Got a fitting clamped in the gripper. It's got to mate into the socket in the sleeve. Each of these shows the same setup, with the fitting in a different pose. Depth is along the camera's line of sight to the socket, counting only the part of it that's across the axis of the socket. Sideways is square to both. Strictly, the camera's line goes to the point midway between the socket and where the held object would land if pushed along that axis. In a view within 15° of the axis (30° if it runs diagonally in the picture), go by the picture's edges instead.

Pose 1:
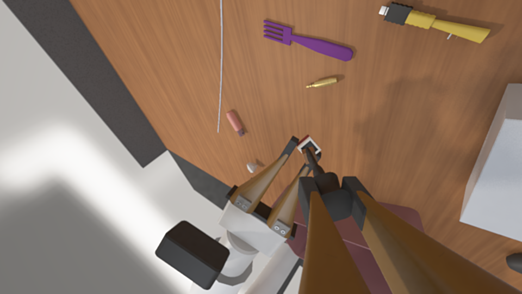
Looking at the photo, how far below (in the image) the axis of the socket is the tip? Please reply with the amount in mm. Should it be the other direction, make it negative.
-1
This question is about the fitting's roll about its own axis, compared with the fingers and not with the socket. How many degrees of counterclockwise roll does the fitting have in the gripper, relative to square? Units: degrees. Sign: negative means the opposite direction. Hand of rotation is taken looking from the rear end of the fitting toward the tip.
+19.9
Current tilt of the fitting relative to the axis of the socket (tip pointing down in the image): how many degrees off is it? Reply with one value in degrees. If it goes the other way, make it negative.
-11.1
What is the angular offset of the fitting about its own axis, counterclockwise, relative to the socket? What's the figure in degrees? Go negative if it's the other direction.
-22.6

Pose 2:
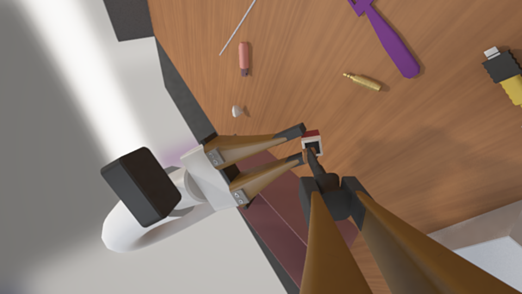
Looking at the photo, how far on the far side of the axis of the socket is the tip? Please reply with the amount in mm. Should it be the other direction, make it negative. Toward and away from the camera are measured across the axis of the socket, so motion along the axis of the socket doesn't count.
+3
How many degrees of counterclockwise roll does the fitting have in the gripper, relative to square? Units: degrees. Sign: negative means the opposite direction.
+8.4
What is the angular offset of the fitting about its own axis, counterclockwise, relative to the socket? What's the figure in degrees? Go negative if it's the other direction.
-4.1

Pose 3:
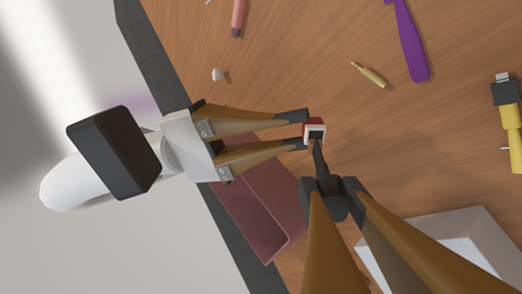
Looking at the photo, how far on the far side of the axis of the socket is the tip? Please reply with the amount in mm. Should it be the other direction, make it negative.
+5
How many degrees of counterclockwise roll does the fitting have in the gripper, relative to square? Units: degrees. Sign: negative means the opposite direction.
+0.2
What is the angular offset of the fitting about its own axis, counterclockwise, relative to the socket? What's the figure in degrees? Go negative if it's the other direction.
0.0

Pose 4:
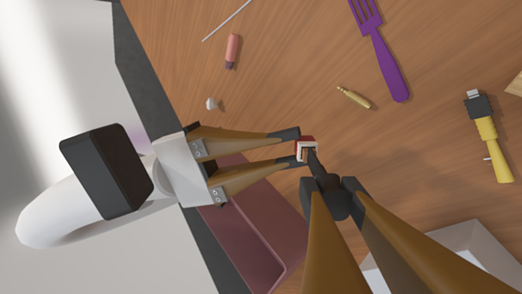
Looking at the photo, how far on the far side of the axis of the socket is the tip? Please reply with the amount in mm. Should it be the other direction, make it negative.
0
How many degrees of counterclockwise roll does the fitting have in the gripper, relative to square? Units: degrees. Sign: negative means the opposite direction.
0.0
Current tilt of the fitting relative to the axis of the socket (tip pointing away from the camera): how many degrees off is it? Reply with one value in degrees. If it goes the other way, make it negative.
0.0
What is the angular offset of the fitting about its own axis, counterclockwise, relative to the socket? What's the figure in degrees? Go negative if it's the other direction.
0.0

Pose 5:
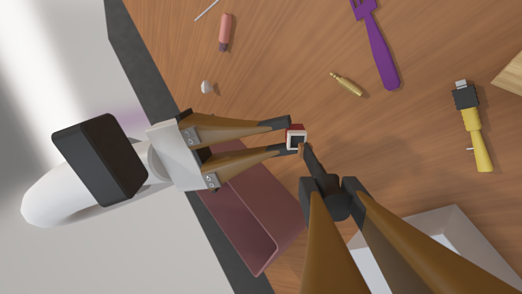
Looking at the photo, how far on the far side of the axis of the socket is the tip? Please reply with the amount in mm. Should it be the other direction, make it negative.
+3
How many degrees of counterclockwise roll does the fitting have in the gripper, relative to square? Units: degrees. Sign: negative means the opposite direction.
0.0
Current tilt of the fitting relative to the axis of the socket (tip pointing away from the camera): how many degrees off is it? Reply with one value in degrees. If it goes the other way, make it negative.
-1.6
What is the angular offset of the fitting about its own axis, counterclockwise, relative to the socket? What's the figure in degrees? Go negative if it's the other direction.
0.0

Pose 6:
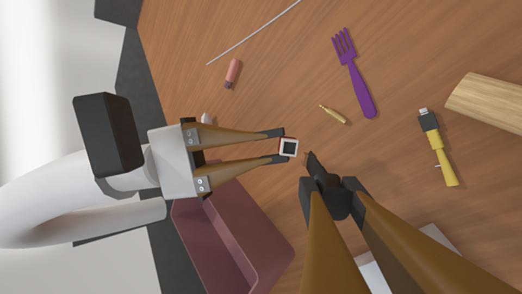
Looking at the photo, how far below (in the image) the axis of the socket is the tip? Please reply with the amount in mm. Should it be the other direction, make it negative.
+3
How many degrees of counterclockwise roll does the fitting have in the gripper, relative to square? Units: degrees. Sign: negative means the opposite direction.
-7.4
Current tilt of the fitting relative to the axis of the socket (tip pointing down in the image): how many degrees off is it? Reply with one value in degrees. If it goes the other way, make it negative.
-6.3
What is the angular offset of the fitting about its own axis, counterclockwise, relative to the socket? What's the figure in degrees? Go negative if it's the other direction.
+0.1

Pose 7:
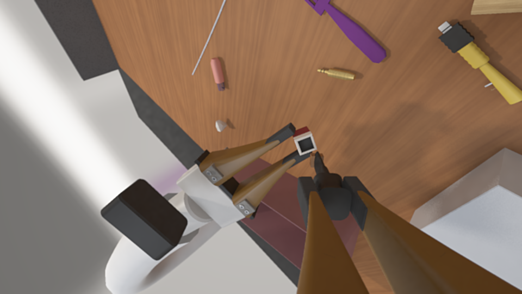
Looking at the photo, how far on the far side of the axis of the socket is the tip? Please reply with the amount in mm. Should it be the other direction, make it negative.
+11
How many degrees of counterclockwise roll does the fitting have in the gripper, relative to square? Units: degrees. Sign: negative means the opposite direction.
-0.3
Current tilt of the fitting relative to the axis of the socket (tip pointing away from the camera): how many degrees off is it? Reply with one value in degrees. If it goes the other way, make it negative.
+7.5
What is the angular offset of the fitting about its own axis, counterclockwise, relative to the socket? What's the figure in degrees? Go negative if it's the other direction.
-22.1

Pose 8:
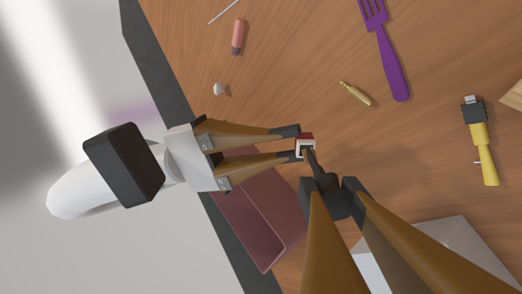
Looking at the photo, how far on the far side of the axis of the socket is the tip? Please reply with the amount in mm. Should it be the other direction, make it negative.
-4
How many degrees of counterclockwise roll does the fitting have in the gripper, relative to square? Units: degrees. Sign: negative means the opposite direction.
+16.1
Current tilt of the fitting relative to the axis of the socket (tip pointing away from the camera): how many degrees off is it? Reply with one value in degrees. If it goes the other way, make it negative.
+5.4
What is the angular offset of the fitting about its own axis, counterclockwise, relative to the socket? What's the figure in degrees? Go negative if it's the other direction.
+16.1
